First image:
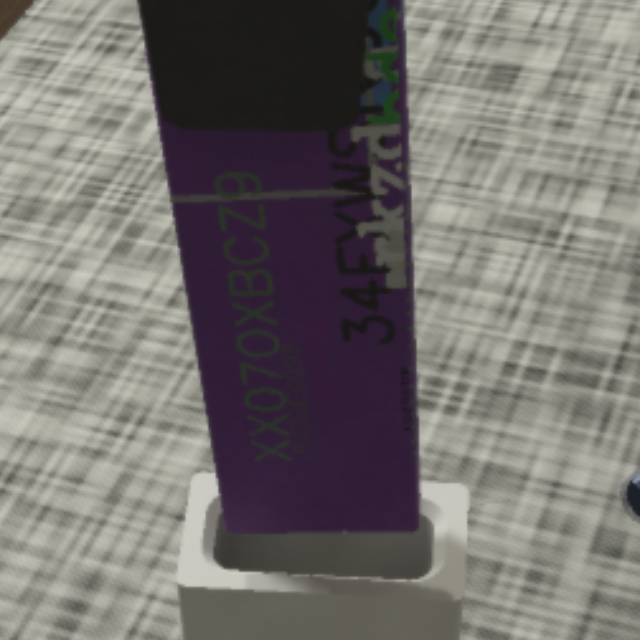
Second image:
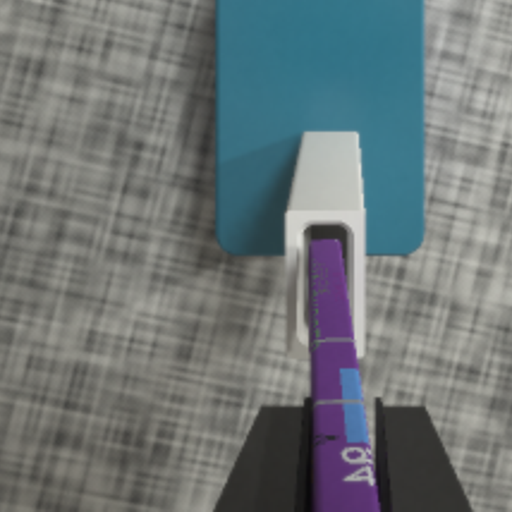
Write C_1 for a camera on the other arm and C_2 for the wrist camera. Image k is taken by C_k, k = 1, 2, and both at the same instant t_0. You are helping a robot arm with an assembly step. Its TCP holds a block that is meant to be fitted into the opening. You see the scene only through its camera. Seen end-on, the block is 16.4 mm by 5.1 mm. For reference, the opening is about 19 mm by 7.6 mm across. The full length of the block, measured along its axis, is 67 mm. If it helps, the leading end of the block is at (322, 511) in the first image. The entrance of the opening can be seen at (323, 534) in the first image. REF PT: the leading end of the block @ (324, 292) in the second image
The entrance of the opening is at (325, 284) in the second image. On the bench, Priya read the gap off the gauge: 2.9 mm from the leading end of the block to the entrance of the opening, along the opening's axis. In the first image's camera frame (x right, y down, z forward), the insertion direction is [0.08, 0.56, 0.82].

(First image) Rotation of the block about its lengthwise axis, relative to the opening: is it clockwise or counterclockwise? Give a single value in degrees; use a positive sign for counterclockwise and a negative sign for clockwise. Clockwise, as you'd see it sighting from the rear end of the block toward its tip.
0
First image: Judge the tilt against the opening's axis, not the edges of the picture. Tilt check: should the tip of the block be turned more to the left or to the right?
left
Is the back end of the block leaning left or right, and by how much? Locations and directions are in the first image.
Left, 4°
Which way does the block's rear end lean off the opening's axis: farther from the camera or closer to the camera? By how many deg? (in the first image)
farther, 3 deg
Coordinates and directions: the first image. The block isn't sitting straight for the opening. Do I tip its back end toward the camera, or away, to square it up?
Toward
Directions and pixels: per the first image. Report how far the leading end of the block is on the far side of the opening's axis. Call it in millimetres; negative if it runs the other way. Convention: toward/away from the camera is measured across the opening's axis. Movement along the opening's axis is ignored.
0
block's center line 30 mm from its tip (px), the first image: (293, 219)
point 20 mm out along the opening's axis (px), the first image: (325, 367)
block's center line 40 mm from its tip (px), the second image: (335, 448)
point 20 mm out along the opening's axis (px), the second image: (321, 354)
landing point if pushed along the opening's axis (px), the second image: (325, 283)
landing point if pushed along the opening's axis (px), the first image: (322, 533)
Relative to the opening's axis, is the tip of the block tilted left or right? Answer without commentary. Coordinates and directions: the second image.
left
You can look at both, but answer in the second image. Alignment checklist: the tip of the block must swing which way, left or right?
right
